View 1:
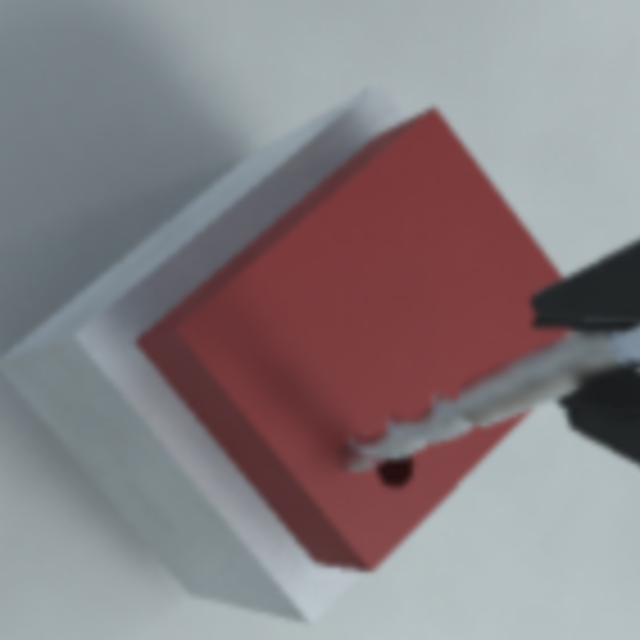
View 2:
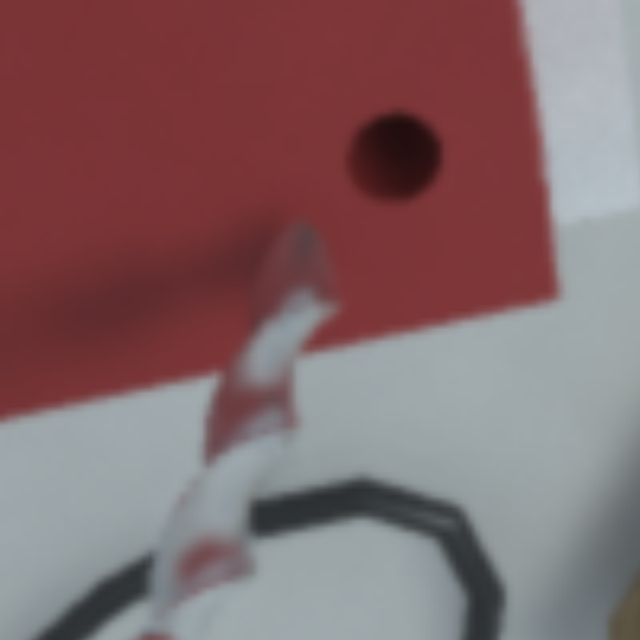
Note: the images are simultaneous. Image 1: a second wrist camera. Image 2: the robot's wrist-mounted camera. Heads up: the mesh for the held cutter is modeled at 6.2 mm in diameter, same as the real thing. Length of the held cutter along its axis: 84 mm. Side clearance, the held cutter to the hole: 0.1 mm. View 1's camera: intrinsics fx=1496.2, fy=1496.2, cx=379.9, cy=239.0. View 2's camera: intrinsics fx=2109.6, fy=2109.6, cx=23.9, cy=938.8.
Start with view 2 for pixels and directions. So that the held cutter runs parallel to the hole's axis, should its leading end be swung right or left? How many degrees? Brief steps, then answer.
Leading end at (310, 258)
30 mm back along its center line: (226, 503)
If it were straight, that would be at (296, 508)
The difference has a component of 70.7 px left
At about 16.57 px/mm, that's 70.7 / 16.57 = 4.3 mm
Its tail end leans asin(4.3 / 30) = 8° that way, so its leading end points right
=> 8° left
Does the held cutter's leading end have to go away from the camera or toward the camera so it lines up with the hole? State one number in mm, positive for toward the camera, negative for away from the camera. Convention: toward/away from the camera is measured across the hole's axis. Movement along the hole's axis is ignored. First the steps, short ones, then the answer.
View 2: leading end at (310, 258), hole at (394, 158)
View 1: leading end at (350, 454), hole at (395, 467)
Let g be the gap along the axis, d the offset away from view 2's camera, and s the offset to the right in view 2
s ≈ -5.6 mm
In view 2 it looks 6.2 mm out along the axis: 0.45 g + 0.89 d + 0.04 s = 6.2
In view 1 it looks -6.8 mm out along the axis: 0.43 g - 0.8 d + 0.42 s = -6.8
Solving: g = 1.6 mm, d = 6.4 mm
=> 6.4
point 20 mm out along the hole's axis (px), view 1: (455, 466)
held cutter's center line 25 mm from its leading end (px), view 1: (412, 429)
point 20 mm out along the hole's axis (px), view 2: (394, 312)
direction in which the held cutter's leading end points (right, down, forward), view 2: [0.26, -0.71, 0.66]
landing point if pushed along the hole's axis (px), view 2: (310, 247)
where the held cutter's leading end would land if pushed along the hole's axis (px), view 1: (346, 455)
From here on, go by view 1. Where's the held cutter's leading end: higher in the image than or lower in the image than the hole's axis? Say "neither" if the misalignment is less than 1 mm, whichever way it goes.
higher
